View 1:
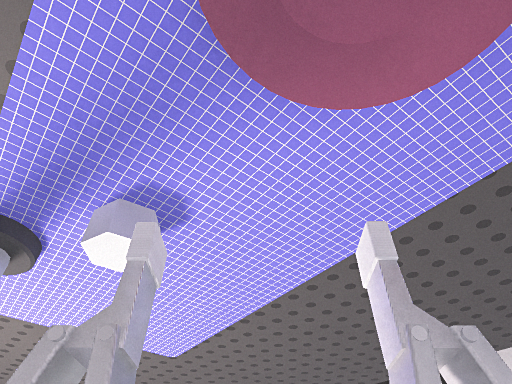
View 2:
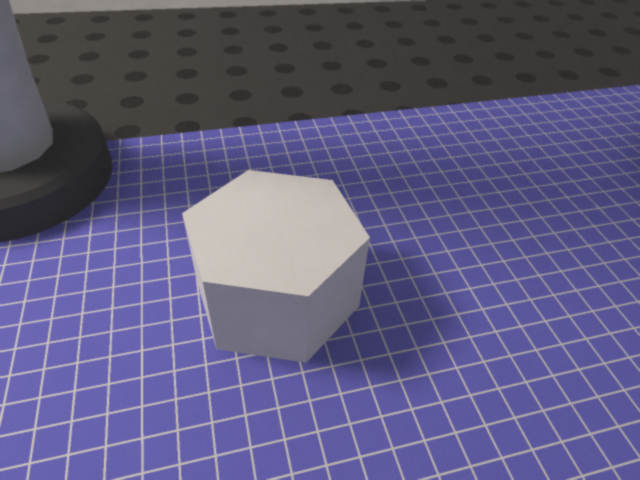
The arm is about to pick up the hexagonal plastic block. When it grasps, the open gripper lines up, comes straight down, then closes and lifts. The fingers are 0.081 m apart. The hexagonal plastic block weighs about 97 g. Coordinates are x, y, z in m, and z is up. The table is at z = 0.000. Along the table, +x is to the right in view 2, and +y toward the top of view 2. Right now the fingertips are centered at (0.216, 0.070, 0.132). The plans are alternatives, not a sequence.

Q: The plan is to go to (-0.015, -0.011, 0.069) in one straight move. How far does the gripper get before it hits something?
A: All the way

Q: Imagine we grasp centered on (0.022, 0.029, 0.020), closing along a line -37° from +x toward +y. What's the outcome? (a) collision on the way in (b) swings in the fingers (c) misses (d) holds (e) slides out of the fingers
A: d

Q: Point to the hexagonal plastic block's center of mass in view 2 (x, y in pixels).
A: (276, 262)

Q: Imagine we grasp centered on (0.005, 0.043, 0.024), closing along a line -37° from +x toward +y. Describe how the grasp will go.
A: A finger hits the hexagonal plastic block on the way in.

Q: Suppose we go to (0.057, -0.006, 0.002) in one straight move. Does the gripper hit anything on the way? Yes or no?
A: Yes

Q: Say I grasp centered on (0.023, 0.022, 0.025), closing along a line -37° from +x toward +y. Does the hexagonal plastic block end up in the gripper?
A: Yes.
